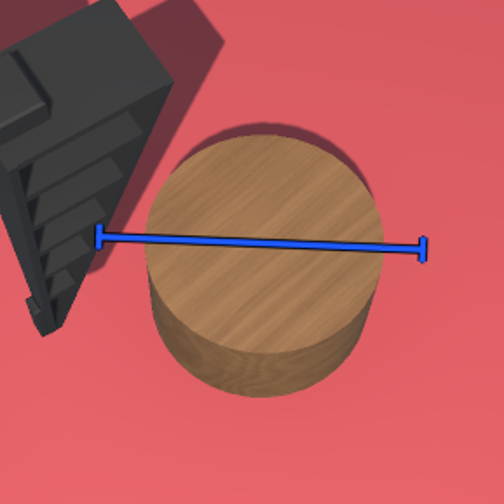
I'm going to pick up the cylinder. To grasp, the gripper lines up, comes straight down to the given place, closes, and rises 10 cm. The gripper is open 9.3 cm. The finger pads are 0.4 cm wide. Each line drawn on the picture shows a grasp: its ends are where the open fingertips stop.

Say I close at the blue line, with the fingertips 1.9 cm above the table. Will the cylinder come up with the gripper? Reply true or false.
true
